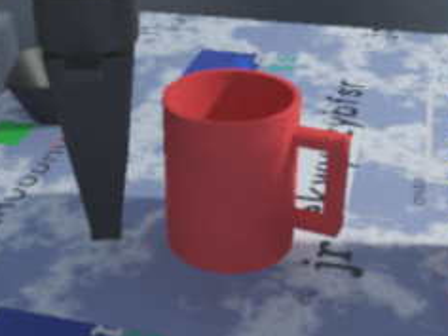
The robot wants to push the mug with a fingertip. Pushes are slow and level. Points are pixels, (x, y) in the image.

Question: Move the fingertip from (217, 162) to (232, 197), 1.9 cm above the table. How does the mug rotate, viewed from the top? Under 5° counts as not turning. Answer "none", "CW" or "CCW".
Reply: none
